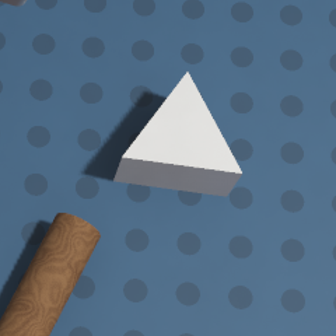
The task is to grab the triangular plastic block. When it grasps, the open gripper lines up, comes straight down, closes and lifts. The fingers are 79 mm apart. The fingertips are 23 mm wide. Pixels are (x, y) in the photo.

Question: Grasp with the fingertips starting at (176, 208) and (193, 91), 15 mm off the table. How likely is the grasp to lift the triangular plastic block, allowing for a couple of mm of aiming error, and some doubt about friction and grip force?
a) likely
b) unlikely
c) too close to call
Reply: c
